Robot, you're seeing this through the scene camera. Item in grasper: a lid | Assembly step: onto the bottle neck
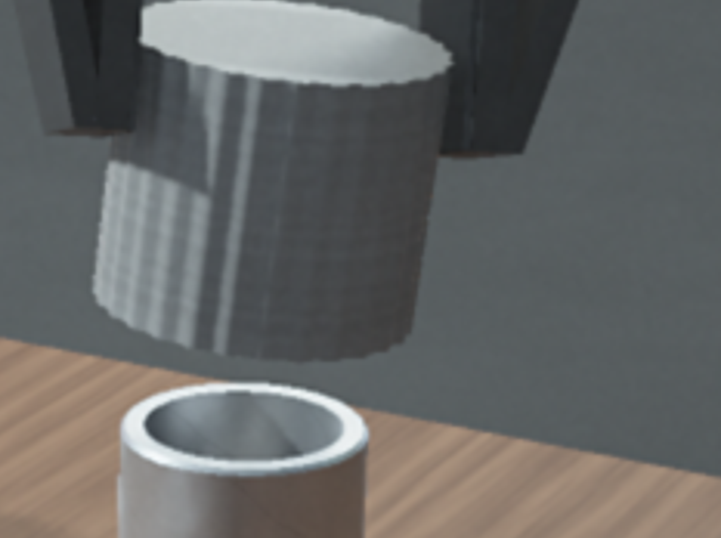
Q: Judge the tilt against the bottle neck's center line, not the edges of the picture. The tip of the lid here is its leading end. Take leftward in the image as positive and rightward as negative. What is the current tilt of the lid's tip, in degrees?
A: 6°

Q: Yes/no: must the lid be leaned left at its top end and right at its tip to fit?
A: yes

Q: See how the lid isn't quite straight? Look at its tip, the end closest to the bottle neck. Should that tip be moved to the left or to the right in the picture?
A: Right

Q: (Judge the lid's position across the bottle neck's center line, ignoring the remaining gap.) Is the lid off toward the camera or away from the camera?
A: toward the camera
